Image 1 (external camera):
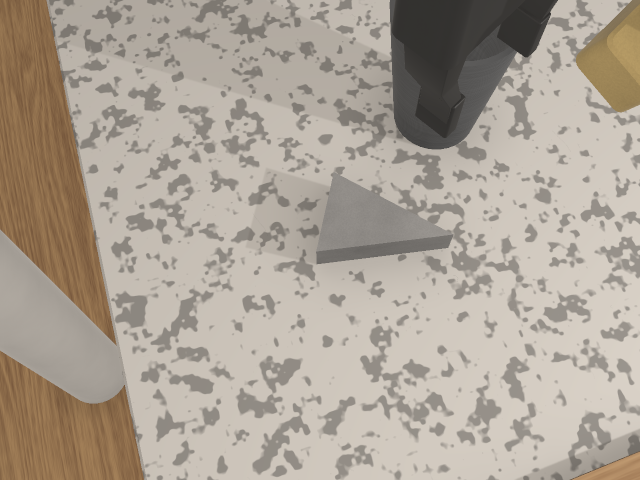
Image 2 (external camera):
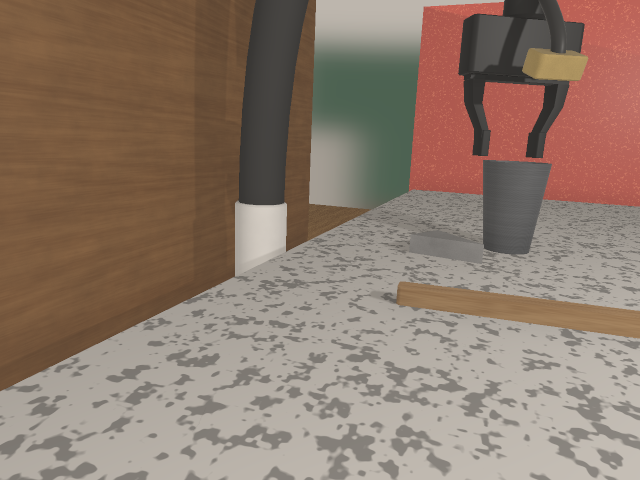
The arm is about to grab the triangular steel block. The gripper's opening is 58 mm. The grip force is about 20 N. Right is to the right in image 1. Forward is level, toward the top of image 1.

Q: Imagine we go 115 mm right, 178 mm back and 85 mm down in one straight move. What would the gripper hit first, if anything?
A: Nothing
